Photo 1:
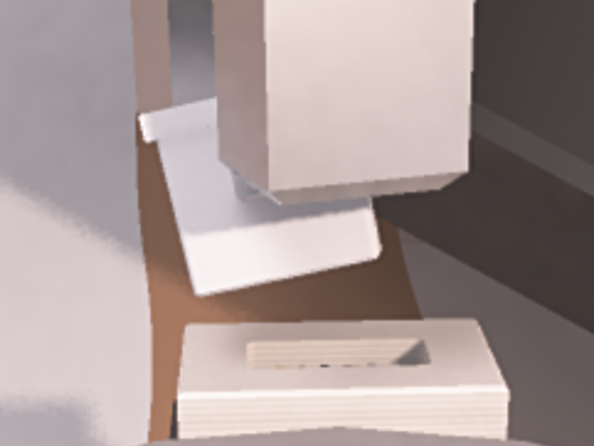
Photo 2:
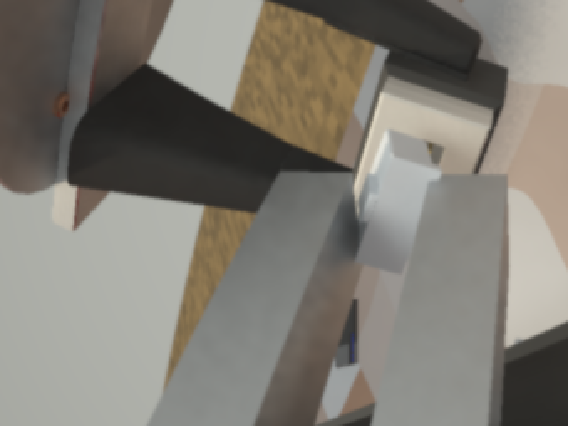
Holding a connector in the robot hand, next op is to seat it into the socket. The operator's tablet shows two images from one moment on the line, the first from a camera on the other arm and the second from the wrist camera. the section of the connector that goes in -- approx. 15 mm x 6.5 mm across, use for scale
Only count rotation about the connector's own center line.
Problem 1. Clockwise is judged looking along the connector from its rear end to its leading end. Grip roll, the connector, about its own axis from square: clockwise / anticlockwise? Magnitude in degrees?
Clockwise, 23 degrees
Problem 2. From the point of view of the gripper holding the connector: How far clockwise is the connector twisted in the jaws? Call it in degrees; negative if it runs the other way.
23
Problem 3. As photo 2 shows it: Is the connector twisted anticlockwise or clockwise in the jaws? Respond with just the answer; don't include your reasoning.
Clockwise
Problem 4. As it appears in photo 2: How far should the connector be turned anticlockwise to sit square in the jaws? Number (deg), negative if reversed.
23
